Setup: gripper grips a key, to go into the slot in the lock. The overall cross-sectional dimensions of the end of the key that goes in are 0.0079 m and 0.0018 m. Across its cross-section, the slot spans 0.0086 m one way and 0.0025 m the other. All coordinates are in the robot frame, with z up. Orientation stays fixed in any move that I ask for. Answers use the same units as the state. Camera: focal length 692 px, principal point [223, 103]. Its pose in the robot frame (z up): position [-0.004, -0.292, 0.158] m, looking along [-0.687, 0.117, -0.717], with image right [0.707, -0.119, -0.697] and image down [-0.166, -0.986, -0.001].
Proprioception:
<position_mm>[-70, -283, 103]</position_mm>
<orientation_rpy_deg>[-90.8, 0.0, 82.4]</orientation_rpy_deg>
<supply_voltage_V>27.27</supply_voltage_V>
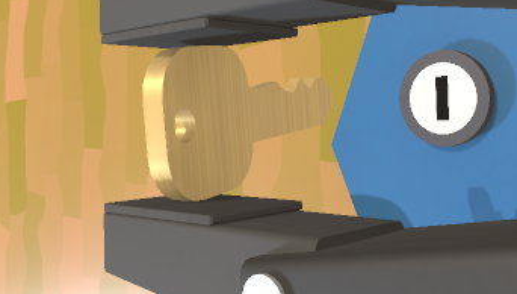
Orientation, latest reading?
[-90.8, 0.0, 82.4]
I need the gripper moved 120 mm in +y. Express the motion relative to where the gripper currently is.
[0, 120, 0]
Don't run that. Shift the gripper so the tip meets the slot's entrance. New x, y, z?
[-66, -284, 70]
